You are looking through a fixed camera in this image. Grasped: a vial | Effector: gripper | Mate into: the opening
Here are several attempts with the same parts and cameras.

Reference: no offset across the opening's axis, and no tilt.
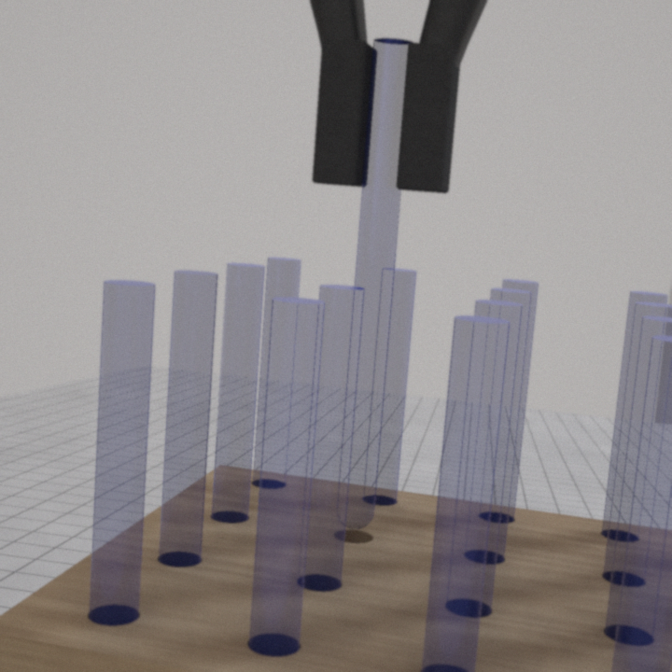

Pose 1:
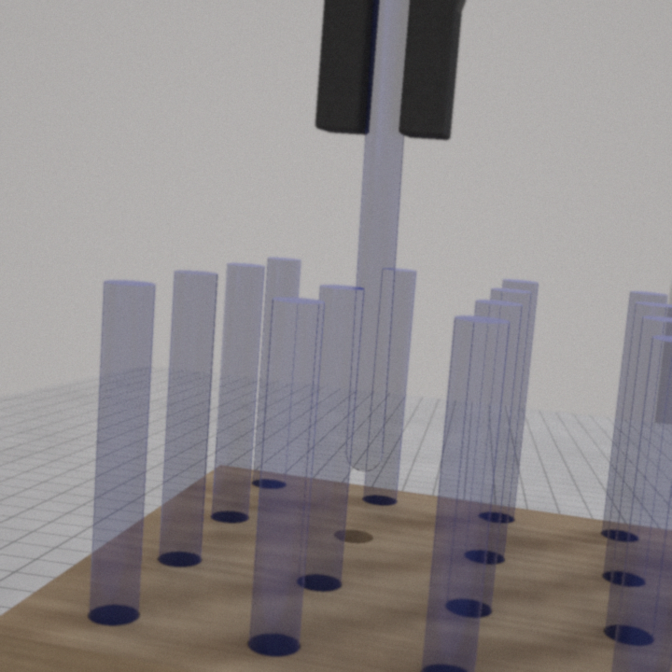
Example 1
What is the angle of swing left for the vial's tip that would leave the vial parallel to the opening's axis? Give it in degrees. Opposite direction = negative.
1
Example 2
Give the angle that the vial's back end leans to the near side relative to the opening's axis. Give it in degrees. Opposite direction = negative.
2
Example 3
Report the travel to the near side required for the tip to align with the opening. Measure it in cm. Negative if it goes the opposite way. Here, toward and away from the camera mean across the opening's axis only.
0.6
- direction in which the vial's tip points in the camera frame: [-0.06, 0.98, 0.17]
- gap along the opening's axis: 1.3 cm

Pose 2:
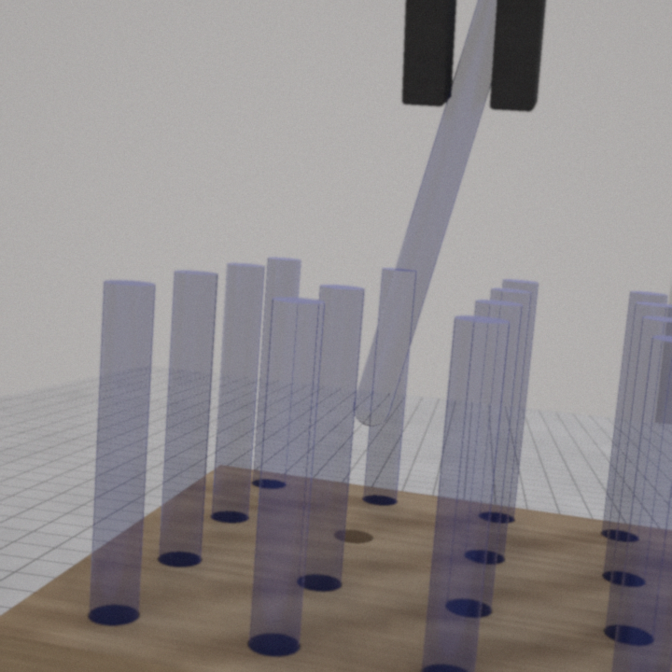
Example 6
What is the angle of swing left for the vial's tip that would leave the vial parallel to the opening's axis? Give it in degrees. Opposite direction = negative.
-12
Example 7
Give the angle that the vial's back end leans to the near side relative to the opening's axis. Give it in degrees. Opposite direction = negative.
-8
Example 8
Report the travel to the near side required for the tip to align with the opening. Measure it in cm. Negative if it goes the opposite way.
0.5
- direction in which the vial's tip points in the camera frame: [-0.29, 0.96, 0.01]
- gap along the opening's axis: 2.3 cm

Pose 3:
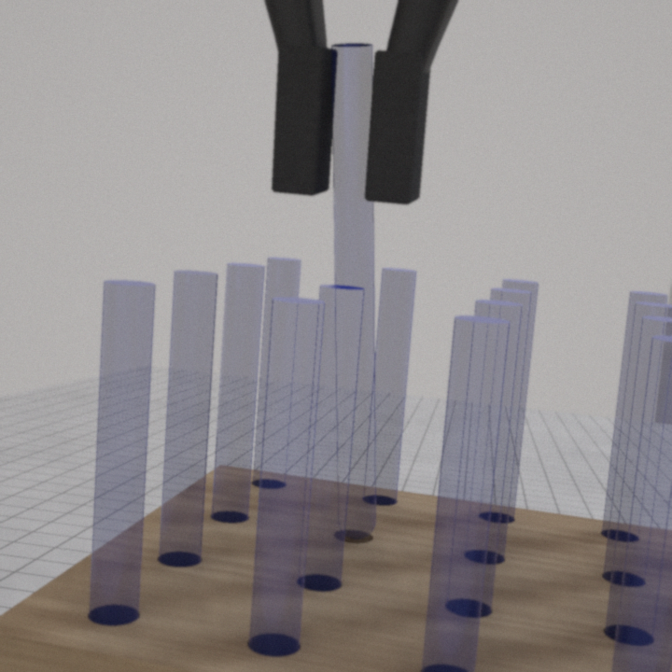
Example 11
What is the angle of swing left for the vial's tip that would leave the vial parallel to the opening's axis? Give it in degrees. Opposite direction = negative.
5
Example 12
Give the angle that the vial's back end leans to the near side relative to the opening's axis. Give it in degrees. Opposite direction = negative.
2
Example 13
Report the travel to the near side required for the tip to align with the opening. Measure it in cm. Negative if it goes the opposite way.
-0.1
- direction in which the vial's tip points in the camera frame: [0.01, 0.98, 0.18]
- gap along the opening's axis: 0.0 cm

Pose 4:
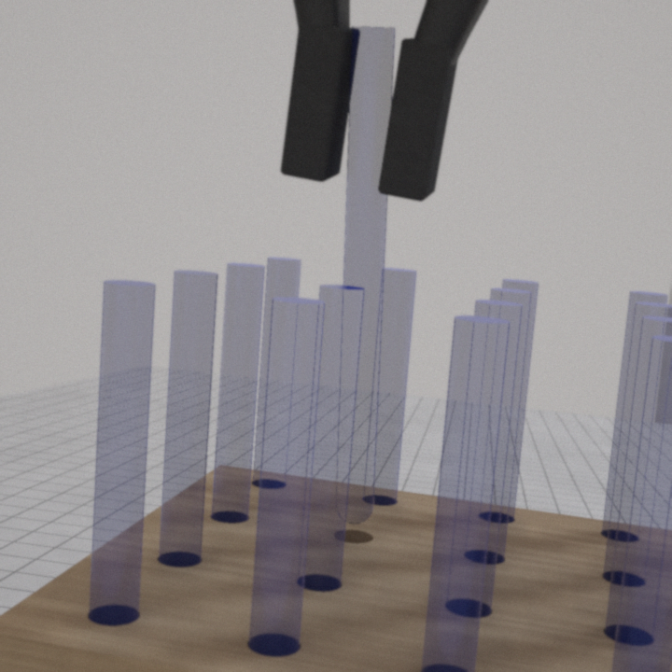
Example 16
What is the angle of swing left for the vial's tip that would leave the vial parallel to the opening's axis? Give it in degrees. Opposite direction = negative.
2
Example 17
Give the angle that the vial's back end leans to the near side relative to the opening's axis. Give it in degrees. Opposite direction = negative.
9
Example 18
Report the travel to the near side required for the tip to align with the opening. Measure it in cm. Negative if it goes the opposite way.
0.0
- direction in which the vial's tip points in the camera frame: [-0.03, 0.96, 0.28]
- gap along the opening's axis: 0.3 cm

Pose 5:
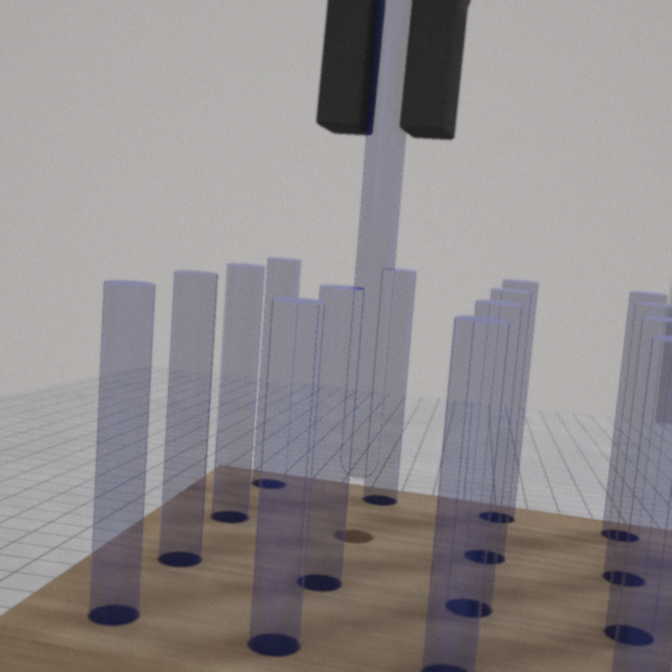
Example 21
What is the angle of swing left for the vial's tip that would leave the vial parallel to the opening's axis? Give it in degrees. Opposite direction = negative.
0
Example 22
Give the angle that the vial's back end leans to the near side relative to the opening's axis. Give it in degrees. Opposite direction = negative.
0
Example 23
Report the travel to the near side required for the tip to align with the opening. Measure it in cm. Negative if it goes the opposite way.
0.0
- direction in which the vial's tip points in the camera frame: [-0.08, 0.99, 0.14]
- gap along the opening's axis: 1.3 cm

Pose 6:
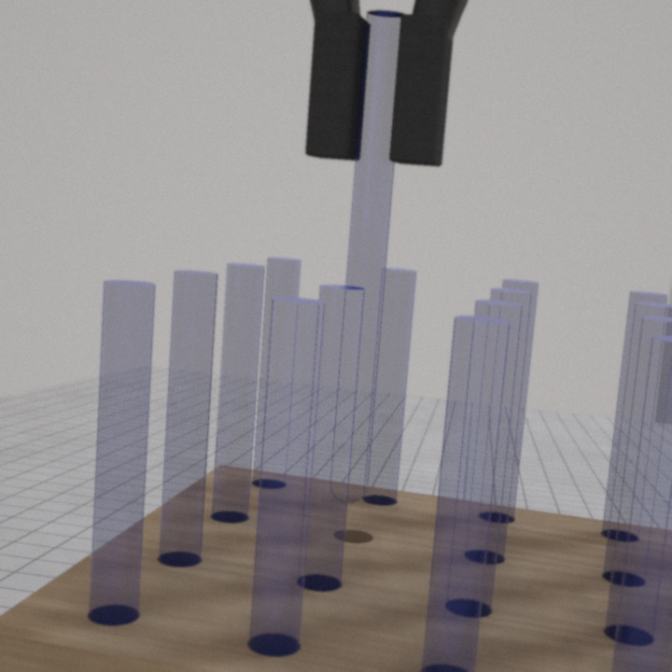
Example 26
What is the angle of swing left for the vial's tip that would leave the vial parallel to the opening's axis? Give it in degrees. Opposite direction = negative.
0
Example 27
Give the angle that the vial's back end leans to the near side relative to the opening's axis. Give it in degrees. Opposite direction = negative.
0
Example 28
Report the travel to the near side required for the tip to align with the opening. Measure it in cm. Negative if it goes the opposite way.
0.1
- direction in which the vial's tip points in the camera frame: [-0.08, 0.99, 0.14]
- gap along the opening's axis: 0.7 cm

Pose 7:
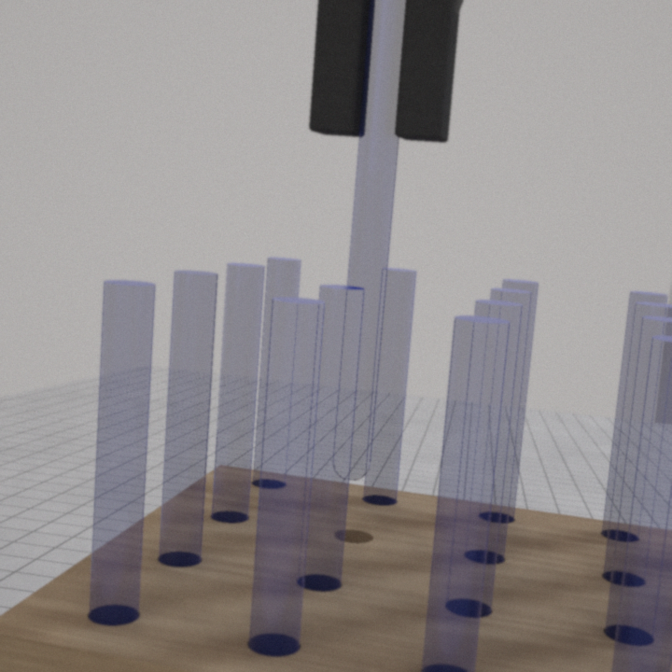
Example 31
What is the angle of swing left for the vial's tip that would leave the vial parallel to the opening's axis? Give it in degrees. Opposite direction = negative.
0
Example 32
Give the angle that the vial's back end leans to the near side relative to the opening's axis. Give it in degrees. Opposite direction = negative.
2
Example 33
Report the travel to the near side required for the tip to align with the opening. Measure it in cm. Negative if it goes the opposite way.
0.1
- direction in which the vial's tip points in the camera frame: [-0.08, 0.98, 0.18]
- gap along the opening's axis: 1.2 cm
